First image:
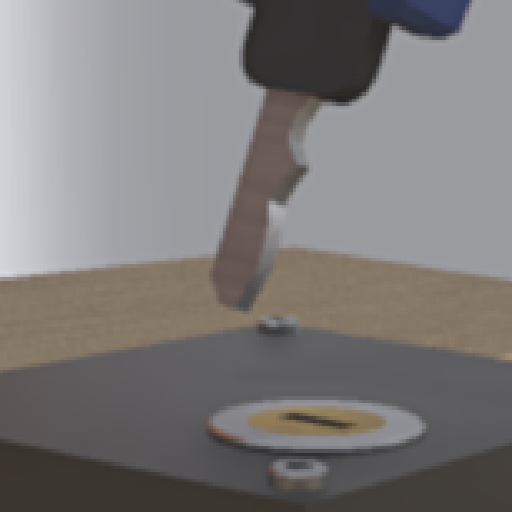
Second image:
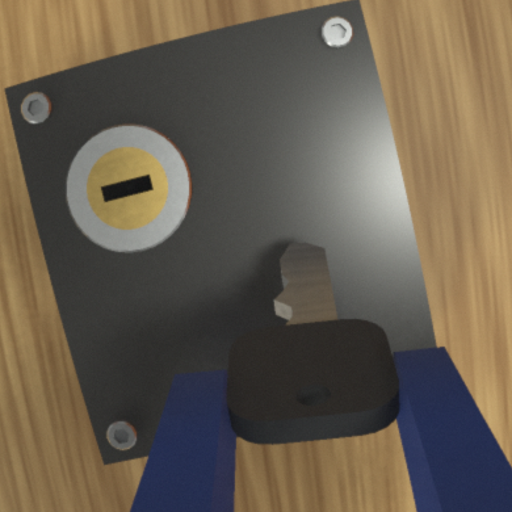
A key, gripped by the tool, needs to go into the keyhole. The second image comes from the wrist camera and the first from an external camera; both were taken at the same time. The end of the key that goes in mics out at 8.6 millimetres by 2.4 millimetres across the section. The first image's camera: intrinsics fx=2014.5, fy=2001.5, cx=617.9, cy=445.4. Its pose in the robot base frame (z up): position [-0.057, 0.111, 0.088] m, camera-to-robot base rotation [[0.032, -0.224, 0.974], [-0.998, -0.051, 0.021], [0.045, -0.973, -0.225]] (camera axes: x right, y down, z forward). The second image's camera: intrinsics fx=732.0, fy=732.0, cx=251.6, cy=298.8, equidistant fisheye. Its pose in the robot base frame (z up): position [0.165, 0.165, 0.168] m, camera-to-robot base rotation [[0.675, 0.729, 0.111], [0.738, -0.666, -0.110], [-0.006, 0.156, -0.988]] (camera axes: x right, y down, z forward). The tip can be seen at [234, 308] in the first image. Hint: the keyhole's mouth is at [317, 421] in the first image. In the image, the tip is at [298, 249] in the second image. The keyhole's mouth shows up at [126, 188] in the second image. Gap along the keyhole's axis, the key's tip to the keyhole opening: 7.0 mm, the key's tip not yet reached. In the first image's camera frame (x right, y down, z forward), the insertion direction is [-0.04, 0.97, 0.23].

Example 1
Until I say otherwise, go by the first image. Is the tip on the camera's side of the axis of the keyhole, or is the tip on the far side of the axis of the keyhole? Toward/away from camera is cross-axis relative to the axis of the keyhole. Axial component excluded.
far side
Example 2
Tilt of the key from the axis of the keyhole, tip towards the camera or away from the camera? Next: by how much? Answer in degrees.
towards, 11.8°
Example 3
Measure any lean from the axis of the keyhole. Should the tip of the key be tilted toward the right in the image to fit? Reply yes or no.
yes
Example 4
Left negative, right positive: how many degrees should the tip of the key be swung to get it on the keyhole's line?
16.0°
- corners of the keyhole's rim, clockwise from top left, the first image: [275, 416], [292, 412], [359, 425], [342, 429]
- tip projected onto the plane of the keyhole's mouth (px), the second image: [295, 246]
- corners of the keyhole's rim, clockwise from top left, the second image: [100, 186], [149, 174], [153, 189], [104, 202]
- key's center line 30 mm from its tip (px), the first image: [306, 67]
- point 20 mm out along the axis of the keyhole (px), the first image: [319, 233]
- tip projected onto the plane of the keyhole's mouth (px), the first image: [234, 366]
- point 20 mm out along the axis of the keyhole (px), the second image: [103, 189]
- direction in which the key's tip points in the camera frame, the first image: [-0.28, 0.96, -0.02]
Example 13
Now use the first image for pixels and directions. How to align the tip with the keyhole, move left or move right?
right
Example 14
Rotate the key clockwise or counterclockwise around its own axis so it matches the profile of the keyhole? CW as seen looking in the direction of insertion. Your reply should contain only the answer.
counterclockwise
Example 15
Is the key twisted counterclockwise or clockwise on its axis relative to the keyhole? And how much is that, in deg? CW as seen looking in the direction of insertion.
clockwise, 6.3°
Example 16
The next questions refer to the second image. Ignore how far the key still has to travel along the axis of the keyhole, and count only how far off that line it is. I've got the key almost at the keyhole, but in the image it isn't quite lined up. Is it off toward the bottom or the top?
bottom
